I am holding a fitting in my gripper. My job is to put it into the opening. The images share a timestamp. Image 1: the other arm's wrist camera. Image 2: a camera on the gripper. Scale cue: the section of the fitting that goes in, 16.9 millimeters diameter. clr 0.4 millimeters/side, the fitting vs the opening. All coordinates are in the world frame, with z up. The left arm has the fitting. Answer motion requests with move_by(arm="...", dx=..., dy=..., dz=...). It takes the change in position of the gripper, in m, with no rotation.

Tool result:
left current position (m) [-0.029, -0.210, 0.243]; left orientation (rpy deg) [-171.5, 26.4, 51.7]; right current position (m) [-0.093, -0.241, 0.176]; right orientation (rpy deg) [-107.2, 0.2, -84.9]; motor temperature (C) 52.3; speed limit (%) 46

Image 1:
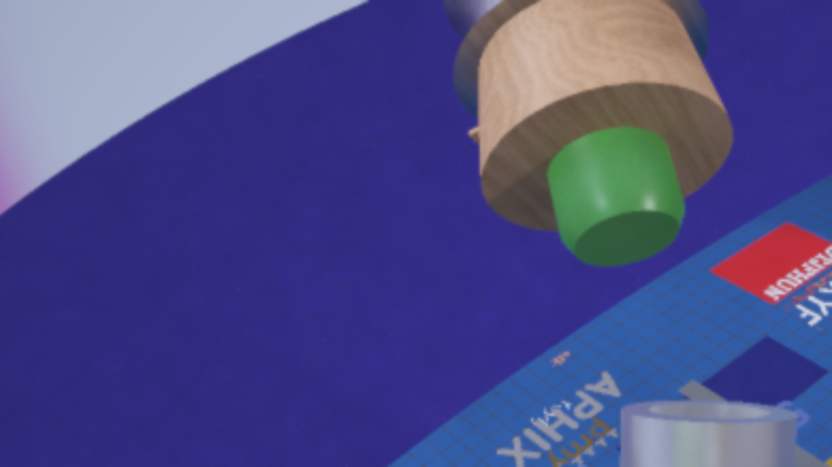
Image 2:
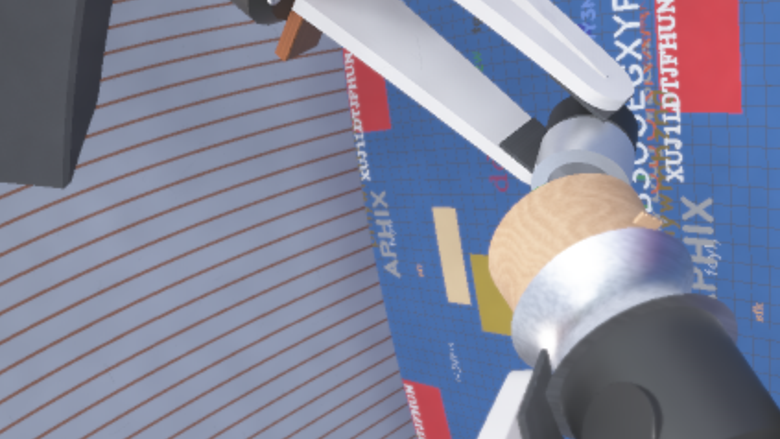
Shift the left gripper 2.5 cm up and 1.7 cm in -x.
move_by(arm="left", dx=-0.017, dy=0.000, dz=0.025)
